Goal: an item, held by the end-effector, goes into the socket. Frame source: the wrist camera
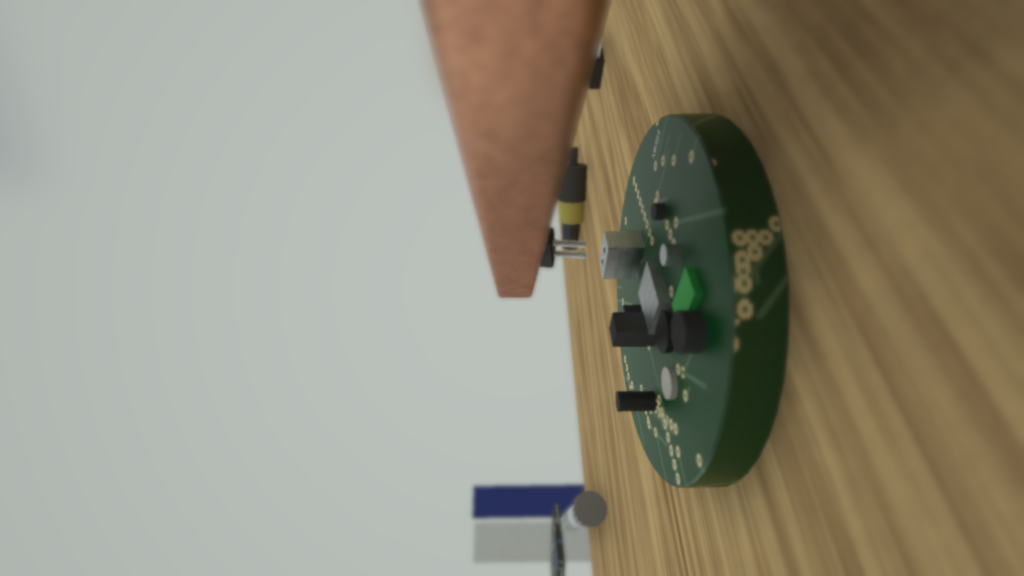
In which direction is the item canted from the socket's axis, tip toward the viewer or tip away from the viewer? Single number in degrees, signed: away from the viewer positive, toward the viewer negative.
-12
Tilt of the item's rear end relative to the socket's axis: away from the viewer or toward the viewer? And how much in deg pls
Away, 12°
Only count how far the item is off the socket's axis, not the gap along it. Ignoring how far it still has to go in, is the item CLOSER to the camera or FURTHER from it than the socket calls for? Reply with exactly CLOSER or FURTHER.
CLOSER
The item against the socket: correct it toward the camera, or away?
away
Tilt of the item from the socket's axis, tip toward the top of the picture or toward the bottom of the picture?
Down
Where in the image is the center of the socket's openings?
[603, 255]
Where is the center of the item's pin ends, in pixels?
[585, 250]
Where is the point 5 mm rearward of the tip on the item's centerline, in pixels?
[561, 248]
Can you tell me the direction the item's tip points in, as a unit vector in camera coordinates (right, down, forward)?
[0.97, 0.08, -0.21]
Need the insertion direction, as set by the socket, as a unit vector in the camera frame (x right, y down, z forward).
[1.00, -0.02, 0.00]
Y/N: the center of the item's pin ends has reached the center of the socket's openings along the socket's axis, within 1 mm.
No
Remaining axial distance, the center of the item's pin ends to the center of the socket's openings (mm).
4.5 mm
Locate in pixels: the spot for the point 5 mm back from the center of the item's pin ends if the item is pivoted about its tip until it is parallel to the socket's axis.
[561, 250]
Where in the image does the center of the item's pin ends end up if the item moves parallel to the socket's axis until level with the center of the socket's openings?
[607, 249]
